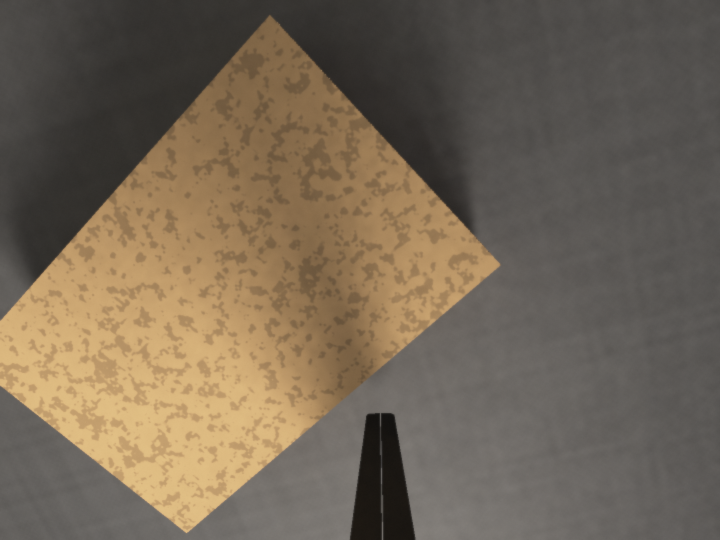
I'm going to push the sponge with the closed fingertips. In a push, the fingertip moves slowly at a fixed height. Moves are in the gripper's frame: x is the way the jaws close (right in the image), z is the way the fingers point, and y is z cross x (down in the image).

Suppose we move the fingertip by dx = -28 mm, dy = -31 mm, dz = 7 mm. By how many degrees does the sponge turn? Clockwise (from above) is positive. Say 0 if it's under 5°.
0

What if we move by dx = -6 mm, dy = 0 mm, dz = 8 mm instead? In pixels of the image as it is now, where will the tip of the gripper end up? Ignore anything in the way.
(357, 401)

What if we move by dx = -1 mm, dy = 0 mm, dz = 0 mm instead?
(377, 423)

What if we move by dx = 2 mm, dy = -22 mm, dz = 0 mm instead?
(386, 360)
